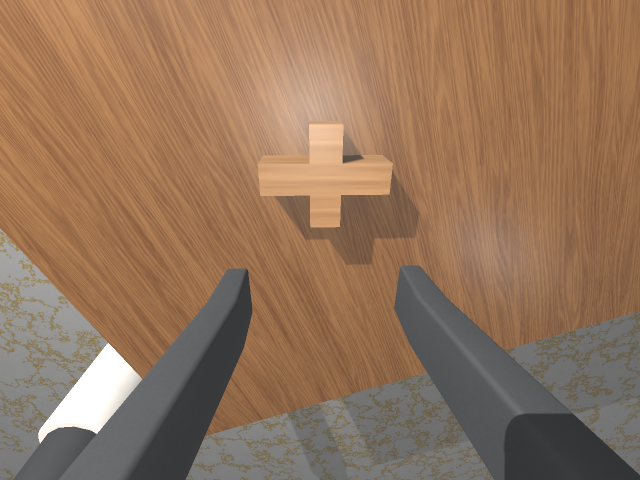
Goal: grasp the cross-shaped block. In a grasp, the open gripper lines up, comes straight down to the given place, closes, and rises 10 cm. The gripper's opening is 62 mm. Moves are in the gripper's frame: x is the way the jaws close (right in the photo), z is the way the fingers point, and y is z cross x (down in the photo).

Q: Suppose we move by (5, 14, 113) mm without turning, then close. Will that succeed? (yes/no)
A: no
